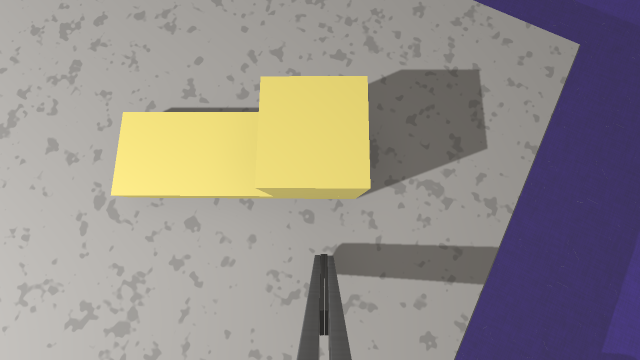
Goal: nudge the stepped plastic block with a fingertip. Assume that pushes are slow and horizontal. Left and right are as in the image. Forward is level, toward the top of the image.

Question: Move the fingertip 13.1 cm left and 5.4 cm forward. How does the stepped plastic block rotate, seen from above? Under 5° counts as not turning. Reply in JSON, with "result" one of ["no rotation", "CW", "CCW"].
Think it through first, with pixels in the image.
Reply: The push goes from (324, 264) to (111, 172).
In the image, it goes mostly left.
The center of mass is at (271, 150). Projected to the push's height, it's at (275, 157).
The push's line passes below the center of mass.
Pushing left, below the center of mass, turns it clockwise.
Answer: {"result": "CW"}

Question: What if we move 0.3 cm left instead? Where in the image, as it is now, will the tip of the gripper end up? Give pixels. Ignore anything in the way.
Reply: (318, 264)
